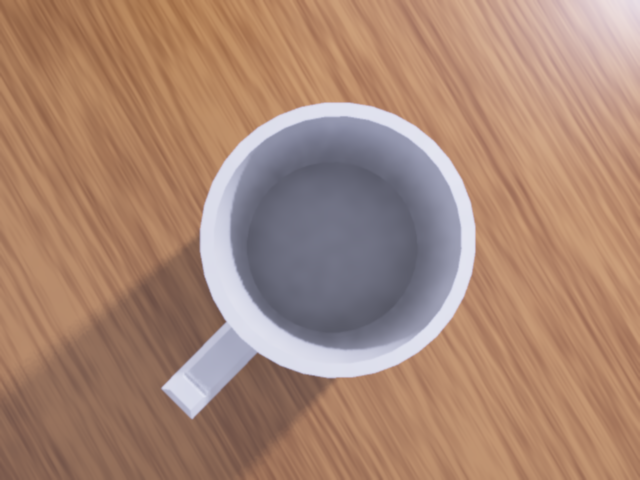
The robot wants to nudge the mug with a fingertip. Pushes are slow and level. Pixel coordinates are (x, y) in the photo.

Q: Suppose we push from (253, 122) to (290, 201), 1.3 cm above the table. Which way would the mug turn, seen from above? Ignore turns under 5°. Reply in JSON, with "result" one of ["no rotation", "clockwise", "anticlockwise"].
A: {"result": "no rotation"}
